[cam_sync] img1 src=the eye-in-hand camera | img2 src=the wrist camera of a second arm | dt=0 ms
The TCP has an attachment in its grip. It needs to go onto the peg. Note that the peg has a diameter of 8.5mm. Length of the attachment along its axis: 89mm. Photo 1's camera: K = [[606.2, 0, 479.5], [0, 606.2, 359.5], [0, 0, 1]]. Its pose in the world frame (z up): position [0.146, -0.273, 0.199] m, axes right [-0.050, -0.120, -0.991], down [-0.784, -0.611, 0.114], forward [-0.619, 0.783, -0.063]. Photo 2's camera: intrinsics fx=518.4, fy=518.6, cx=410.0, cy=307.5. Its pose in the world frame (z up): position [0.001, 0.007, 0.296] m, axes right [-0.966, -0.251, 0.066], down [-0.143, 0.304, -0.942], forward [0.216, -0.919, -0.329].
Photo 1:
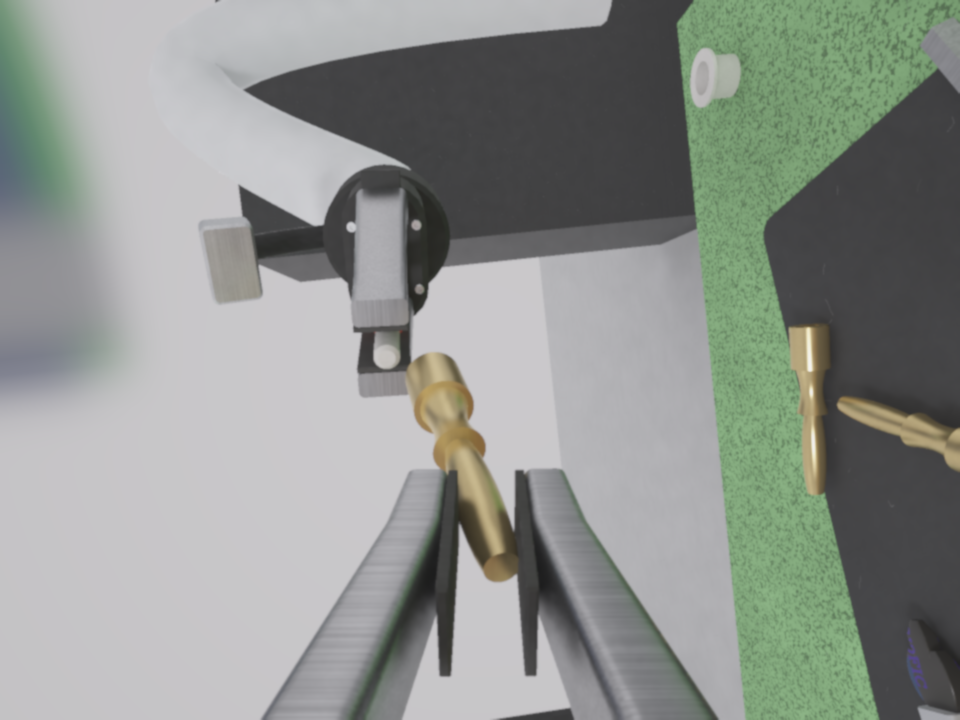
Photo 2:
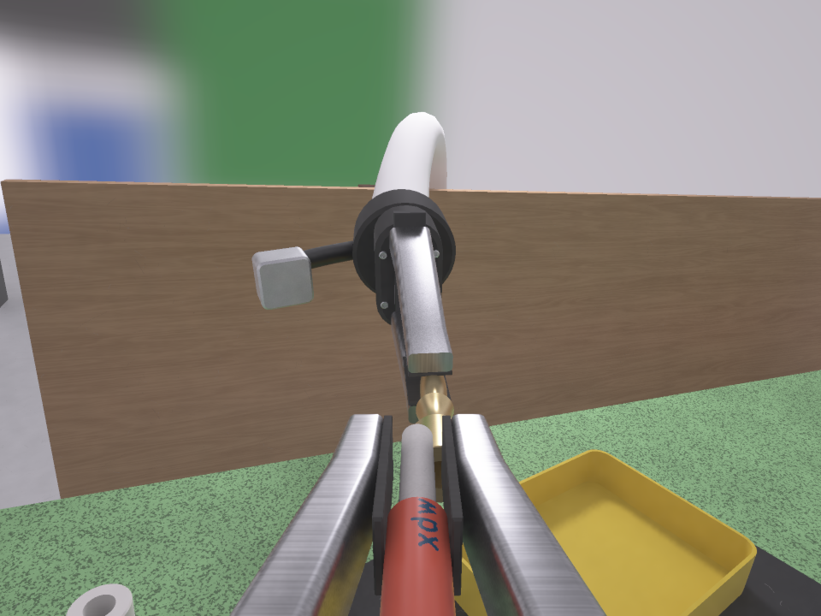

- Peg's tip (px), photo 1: [386, 358]
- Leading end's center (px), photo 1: [432, 377]
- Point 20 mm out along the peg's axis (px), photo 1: [386, 385]
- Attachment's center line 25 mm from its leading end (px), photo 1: [445, 413]
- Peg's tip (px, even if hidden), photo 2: [417, 434]
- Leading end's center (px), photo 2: [439, 474]
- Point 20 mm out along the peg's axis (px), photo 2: [417, 400]
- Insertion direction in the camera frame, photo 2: [-0.01, 0.31, -0.95]
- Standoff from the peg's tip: 2 mm
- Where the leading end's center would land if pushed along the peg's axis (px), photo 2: [440, 480]
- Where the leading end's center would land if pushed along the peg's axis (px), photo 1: [432, 373]

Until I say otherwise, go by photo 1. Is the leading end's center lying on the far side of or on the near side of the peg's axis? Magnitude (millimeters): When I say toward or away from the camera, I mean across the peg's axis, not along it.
6 mm to the far side

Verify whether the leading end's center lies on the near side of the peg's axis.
No

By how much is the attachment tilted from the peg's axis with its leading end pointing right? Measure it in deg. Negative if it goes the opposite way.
-5

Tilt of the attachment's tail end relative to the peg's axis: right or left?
Right

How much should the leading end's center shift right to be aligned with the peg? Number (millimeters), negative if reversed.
-15

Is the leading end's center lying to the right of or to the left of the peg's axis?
Right

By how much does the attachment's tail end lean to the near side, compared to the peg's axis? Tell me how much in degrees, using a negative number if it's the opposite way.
0

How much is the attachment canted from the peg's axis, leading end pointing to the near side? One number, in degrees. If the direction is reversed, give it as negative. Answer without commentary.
0

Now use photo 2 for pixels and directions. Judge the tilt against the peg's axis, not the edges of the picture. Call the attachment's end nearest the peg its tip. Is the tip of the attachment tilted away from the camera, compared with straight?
No

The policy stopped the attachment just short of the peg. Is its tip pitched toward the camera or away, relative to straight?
Its tip is pitched toward the camera.
